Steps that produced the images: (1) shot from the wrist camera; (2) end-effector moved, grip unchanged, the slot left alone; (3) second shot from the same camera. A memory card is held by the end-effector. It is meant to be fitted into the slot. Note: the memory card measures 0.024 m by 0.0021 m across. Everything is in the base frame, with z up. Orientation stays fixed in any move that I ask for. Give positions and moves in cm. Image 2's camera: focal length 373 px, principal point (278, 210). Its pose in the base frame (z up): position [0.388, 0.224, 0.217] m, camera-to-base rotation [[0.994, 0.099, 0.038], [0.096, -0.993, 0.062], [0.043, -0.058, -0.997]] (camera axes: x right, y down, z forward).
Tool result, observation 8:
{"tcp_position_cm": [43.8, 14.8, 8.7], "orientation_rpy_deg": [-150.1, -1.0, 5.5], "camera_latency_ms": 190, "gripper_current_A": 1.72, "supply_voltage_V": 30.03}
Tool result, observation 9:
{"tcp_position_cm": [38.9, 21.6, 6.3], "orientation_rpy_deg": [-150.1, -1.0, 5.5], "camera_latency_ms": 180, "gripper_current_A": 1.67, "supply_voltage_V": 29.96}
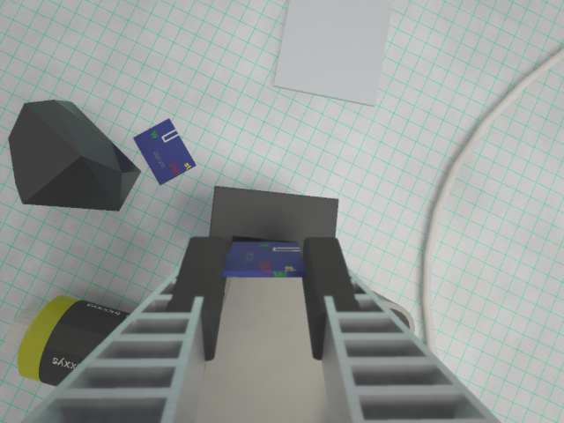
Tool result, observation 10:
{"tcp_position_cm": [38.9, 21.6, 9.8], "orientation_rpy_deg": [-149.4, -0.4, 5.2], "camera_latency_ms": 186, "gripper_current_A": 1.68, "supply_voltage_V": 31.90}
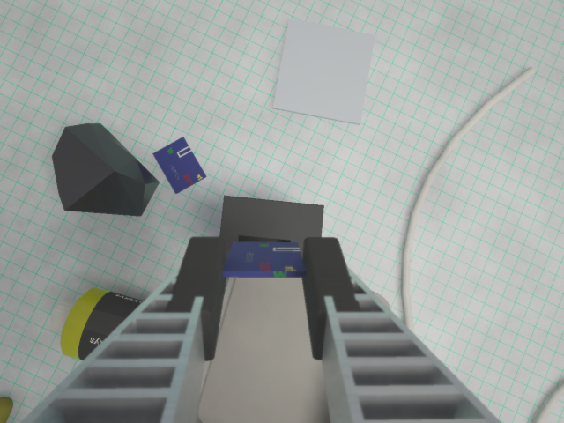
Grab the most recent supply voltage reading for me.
31.90 V
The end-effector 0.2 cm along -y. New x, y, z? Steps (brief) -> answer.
Now at [38.9, 21.6, 9.8]
Move by [0.0, -0.2, 0.0]
x: 38.9 + 0.0 = 38.9
y: 21.6 - 0.2 = 21.4
z: 9.8 + 0.0 = 9.8
Answer: [38.9, 21.4, 9.8]
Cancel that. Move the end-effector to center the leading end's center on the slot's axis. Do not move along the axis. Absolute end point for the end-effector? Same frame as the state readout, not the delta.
[38.9, 21.6, 9.8]
